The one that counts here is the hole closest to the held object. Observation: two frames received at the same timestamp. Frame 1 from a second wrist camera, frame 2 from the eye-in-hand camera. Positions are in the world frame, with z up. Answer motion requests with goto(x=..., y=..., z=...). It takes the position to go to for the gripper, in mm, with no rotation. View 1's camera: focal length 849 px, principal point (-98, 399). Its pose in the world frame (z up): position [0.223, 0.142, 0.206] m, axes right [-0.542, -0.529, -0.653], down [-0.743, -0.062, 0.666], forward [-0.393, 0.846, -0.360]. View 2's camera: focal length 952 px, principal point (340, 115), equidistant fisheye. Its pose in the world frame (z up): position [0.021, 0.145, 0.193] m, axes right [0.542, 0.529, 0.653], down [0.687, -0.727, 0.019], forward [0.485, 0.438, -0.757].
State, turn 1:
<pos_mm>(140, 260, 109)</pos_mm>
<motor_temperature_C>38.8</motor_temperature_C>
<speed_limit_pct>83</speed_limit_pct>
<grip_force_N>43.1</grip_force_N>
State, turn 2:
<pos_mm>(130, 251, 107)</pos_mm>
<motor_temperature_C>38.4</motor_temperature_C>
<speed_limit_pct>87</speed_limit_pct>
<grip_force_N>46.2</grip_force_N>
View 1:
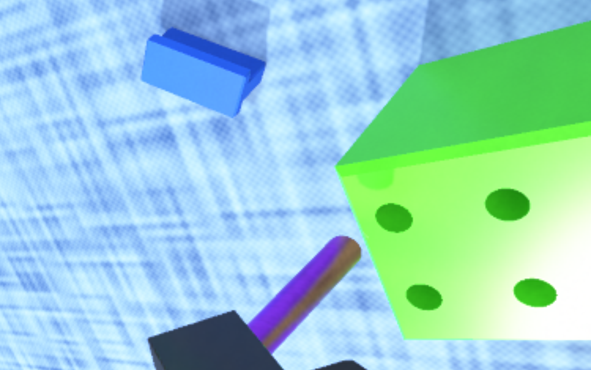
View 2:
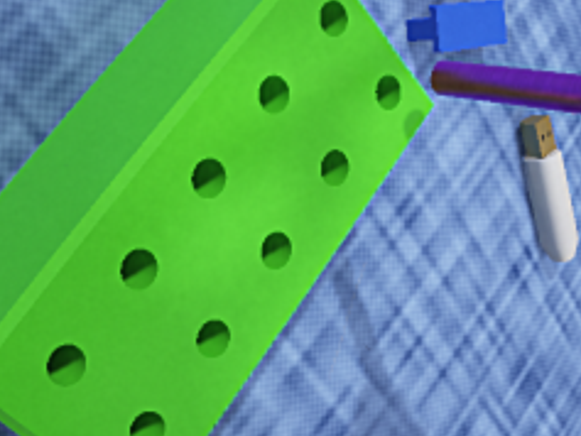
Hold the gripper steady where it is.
goto(x=130, y=251, z=107)
